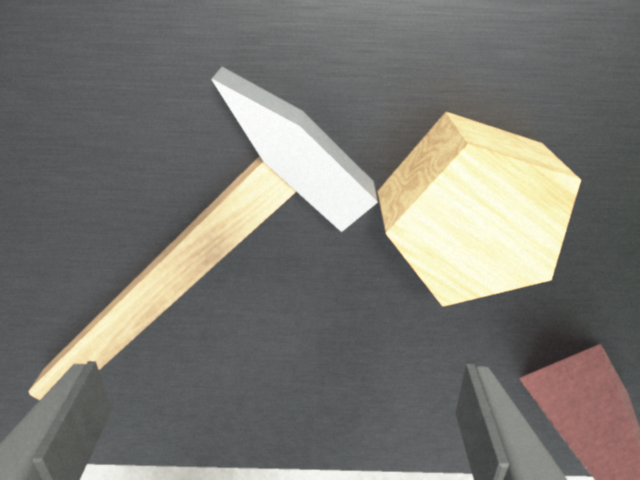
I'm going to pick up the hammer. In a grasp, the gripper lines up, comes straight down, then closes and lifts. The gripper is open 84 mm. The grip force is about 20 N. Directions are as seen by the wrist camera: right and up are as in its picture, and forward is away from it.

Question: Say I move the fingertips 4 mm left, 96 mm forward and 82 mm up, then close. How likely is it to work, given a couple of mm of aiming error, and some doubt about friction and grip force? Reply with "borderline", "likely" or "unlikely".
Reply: likely

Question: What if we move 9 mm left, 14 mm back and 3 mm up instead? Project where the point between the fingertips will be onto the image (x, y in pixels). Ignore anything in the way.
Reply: (232, 393)

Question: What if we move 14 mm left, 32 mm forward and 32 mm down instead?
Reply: (243, 461)

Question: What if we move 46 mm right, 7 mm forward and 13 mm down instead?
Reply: (465, 431)
